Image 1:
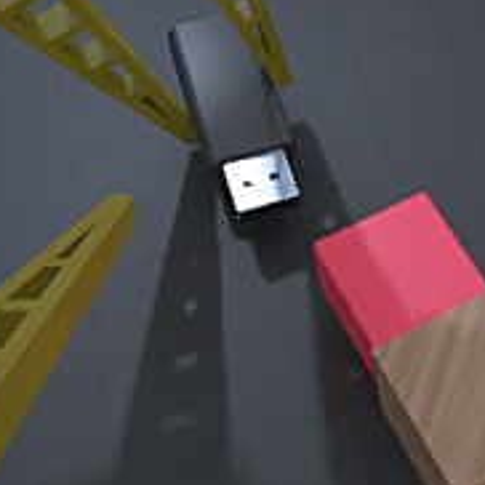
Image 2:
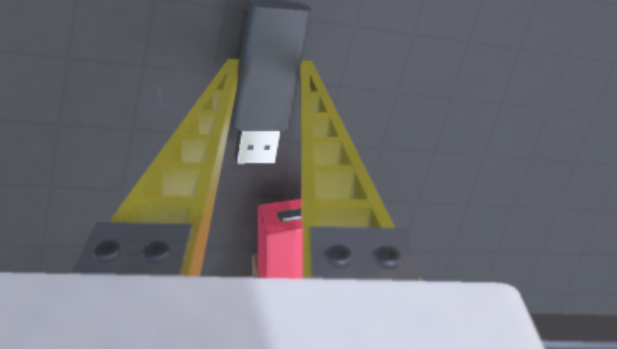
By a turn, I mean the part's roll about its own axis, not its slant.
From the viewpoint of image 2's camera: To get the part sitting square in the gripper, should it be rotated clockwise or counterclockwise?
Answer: Clockwise
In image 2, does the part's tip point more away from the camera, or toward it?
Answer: Away
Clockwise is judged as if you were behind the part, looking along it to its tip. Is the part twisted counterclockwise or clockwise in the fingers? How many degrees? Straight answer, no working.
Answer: Counterclockwise, 17 deg
